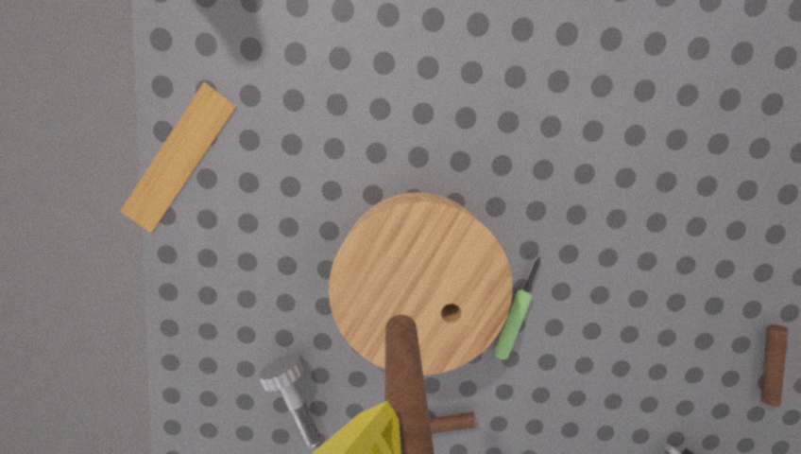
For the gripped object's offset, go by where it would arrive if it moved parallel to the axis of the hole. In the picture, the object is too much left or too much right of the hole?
Too much left
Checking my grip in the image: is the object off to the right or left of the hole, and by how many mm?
Left, 21.8 mm
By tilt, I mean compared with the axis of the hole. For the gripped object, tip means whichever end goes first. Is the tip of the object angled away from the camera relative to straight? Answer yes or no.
no
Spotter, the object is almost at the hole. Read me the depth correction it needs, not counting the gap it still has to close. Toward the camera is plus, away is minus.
-40.5 mm
